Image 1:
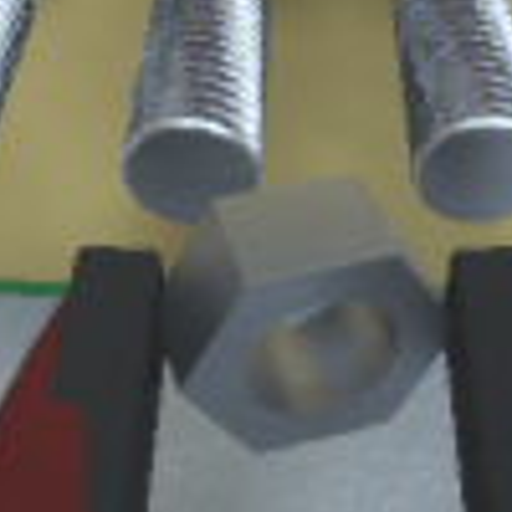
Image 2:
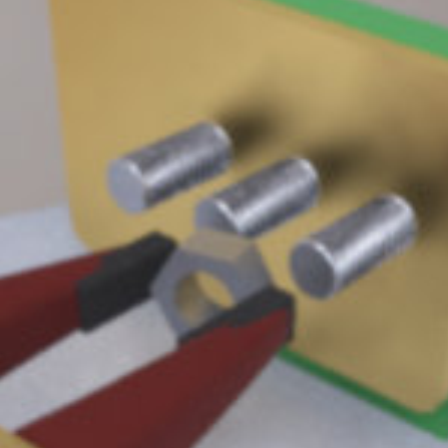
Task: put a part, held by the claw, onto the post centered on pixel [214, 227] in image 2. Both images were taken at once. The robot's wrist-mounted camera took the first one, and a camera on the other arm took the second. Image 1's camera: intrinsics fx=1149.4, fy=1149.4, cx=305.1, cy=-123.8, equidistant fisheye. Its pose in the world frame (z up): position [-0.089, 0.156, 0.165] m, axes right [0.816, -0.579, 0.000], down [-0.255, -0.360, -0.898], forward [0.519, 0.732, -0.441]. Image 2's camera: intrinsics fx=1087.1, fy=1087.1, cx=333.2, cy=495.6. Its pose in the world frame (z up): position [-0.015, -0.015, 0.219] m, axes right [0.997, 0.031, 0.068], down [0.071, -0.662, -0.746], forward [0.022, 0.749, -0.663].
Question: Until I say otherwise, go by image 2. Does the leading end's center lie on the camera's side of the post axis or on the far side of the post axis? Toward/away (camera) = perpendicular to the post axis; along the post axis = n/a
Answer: camera's side

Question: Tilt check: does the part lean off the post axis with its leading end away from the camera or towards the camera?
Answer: away

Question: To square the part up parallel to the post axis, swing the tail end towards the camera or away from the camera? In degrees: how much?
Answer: 15° away

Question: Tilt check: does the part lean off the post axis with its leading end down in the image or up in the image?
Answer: up

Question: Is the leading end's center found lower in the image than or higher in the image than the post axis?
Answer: lower

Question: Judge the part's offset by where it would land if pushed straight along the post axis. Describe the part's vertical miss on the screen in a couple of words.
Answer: Too far down
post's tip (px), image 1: (190, 176)
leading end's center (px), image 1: (284, 273)
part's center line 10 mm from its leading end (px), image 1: (312, 337)
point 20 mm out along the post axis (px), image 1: (173, 312)
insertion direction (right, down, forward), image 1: [0.00, -0.44, 0.90]
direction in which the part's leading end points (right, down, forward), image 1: [-0.30, -0.38, 0.87]
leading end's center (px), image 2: (226, 278)
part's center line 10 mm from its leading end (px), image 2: (209, 296)
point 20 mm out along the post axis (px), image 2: (159, 255)
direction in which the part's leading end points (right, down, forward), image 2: [0.33, -0.58, 0.74]
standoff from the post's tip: 6.9 mm
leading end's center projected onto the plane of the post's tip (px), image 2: (243, 269)
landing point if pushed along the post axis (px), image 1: (285, 230)
